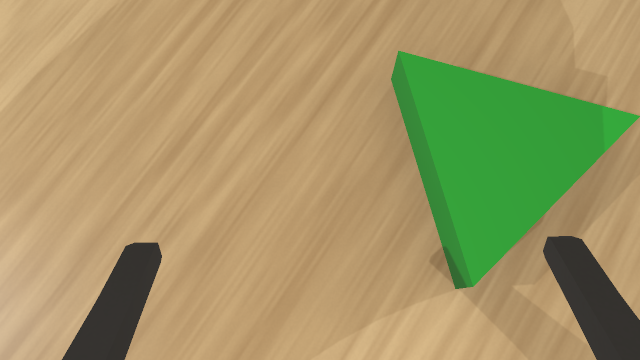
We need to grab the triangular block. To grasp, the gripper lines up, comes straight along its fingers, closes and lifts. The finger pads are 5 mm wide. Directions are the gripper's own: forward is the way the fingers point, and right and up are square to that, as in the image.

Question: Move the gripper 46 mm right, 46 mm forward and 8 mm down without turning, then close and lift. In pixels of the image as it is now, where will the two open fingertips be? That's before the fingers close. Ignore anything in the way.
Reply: (365, 156) and (639, 151)

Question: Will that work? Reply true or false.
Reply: false

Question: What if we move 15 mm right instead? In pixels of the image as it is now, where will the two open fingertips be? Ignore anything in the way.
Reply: (231, 249) and (619, 243)

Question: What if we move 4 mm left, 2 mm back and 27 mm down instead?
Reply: (165, 337) and (501, 333)

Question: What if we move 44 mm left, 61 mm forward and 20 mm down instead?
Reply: (95, 168) and (329, 163)

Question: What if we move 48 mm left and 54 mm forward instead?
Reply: (52, 126) and (313, 120)
